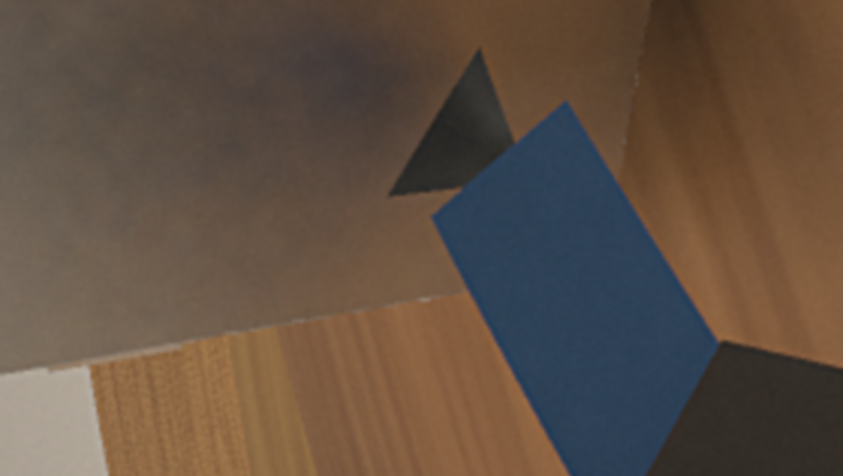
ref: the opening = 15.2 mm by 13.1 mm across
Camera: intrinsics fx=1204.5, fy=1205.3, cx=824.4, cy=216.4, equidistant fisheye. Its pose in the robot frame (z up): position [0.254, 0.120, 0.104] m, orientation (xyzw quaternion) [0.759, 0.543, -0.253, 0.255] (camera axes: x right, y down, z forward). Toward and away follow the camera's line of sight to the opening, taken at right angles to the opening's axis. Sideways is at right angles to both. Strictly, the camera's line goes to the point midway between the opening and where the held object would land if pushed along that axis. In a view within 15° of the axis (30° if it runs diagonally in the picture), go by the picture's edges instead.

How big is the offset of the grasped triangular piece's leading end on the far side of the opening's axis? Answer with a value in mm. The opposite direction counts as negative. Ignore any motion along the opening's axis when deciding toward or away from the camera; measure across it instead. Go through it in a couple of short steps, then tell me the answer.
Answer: Tip at (524, 173), opening at (466, 142)
Gap along the axis ≈ 11.6 mm
Pushed straight in, it lands at (452, 125)
Its miss has a component of 21.1 px toward the camera
Scale that way ≈ 8.98 px/mm
Offset = 21.1 / 8.98 = 2.3 mm
Answer: -2.3

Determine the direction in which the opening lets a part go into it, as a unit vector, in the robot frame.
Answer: [-0.63, -0.77, 0.00]

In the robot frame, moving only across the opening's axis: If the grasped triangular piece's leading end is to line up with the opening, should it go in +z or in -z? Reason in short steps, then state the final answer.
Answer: Move down in the image ≈ 0.6 mm, along [0.66, -0.54, 0.53]
Move away from the camera ≈ 2.3 mm, along [0.41, -0.34, -0.85]
z: 0.6 × 0.53 + 2.3 × -0.85 = -1.6 mm
Answer: -z

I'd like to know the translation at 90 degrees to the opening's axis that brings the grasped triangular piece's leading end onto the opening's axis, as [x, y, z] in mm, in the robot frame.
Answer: [1.3, -1.1, -1.7]

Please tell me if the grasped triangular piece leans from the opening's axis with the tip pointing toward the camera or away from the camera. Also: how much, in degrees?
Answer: 15 degrees toward

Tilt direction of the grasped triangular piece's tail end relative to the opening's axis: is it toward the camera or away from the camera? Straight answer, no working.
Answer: Away

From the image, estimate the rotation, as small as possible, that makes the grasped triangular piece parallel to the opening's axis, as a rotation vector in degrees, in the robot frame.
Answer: [0, 0, 27]

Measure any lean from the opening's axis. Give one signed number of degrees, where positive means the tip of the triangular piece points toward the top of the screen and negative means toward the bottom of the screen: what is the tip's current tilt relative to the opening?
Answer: 22

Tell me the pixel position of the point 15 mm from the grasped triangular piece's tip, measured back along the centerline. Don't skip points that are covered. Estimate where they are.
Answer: (611, 323)

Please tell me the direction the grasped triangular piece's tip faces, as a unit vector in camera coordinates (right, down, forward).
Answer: [-0.54, -0.75, 0.37]
